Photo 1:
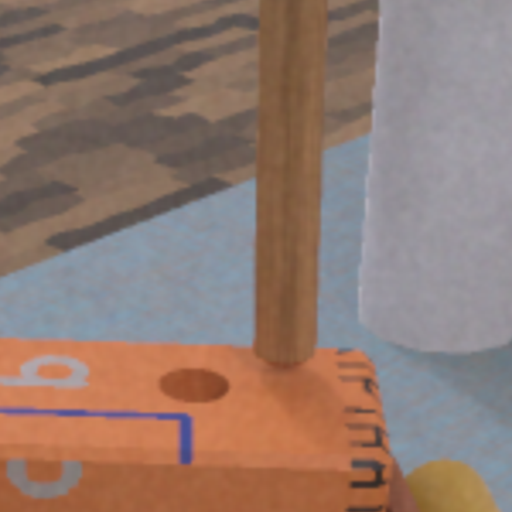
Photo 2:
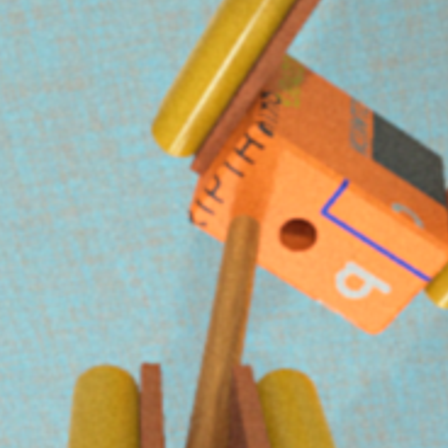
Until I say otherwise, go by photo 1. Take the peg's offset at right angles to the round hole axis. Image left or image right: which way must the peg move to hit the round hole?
Image left
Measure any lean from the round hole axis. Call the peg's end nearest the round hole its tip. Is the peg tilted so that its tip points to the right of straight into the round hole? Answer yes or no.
yes
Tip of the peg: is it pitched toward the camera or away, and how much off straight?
Toward, 5°
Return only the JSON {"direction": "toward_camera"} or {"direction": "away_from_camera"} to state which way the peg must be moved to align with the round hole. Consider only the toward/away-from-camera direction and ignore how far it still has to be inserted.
{"direction": "toward_camera"}
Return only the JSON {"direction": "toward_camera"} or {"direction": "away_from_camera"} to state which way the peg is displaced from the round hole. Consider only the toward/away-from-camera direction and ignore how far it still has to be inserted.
{"direction": "away_from_camera"}
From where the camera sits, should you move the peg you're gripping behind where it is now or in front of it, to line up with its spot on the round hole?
In front
